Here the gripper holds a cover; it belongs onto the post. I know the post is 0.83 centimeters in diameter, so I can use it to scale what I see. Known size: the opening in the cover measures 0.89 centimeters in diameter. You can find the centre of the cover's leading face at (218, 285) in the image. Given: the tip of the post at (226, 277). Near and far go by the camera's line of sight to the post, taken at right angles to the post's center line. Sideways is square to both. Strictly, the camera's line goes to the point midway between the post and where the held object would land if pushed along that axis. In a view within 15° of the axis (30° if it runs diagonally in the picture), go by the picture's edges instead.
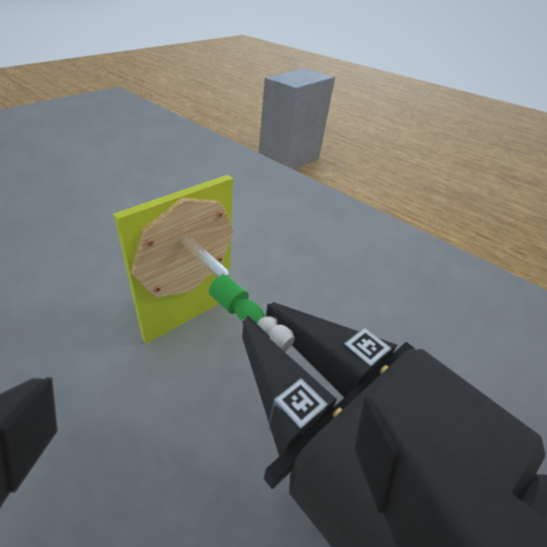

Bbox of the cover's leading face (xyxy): [208, 274, 228, 296]
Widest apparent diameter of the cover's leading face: 26 px
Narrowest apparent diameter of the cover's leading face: 14 px
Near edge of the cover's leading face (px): (213, 280)
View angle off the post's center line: 56°
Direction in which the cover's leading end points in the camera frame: [-0.67, -0.53, 0.53]
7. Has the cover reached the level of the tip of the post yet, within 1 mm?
Yes
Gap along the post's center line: 0.9 mm
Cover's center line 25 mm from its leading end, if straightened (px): (243, 309)
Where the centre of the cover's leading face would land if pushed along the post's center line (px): (218, 284)
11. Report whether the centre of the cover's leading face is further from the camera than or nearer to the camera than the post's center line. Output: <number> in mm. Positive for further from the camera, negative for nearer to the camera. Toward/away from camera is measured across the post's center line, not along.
-1.5
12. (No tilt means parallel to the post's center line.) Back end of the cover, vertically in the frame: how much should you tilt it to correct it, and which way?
2°, down
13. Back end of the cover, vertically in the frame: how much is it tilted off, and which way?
2°, up
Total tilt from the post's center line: 3°
